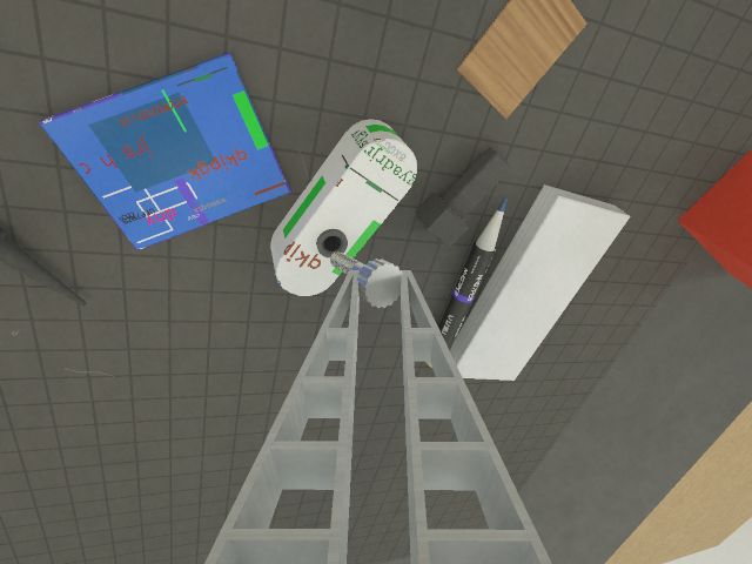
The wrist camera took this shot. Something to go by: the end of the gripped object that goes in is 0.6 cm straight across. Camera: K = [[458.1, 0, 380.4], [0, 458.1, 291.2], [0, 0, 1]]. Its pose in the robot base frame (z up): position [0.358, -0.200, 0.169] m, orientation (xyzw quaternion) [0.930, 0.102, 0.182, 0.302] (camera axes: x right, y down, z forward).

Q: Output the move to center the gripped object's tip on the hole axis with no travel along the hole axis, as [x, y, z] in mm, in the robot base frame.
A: [0.7, -0.4, 0.0]
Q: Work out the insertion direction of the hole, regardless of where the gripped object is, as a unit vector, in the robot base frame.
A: [0.00, 0.00, -1.00]
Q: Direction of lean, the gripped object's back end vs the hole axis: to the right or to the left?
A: Right
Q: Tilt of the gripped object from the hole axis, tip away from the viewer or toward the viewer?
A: Away
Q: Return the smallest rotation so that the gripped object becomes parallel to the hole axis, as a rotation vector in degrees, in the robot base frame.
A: [19, -12, 0]
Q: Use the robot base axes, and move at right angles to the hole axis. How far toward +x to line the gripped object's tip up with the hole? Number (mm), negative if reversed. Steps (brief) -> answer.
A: Move to the right ≈ 0.4 mm, along [0.85, 0.53, 0.00]
Move away from the viewer ≈ 0.7 mm, along [0.53, -0.85, 0.00]
x: 0.4 × 0.85 + 0.7 × 0.53 = 0.7 mm
Answer: +0.7
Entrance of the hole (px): [332, 245]
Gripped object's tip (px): [336, 259]
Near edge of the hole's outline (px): [330, 237]
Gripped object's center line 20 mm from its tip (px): [365, 275]
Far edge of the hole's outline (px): [335, 252]
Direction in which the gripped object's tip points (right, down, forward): [-0.54, -0.32, 0.78]
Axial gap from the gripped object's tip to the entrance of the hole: 10.5 mm
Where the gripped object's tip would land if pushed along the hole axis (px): [331, 244]
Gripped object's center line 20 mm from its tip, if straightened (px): [349, 292]
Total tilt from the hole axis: 22 degrees
